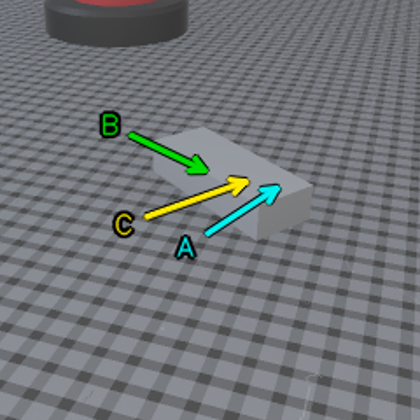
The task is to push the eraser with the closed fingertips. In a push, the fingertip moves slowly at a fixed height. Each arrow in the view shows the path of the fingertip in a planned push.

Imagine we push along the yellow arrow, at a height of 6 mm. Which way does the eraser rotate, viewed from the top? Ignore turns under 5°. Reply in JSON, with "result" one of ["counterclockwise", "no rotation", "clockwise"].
{"result": "counterclockwise"}
